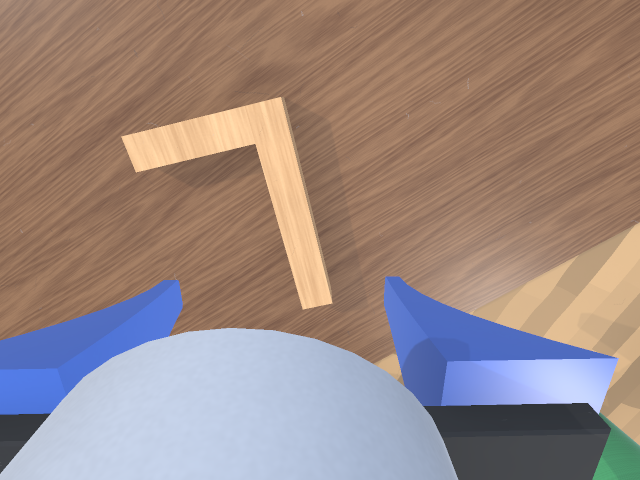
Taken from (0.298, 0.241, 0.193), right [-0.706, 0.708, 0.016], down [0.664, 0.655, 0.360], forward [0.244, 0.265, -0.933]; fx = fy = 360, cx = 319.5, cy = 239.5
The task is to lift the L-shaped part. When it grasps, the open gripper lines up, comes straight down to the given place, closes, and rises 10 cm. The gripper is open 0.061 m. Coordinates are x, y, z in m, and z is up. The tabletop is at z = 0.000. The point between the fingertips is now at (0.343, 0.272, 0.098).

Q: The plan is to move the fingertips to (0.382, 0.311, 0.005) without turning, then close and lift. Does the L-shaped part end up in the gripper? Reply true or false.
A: true

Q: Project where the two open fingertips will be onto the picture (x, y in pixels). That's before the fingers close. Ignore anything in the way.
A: (246, 296) and (349, 295)

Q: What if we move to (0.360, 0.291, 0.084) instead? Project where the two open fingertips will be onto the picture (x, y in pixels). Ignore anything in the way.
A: (207, 336) and (376, 333)

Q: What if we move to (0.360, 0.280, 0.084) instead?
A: (181, 316) and (353, 313)

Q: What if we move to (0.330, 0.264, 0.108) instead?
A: (174, 261) and (408, 258)

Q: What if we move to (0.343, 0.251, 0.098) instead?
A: (119, 246) and (334, 242)

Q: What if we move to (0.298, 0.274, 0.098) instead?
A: (286, 192) and (511, 189)

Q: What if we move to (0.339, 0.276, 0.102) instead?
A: (193, 301) and (403, 297)

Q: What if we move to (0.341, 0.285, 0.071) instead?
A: (235, 275) and (396, 273)

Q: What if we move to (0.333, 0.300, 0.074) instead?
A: (279, 289) and (441, 287)
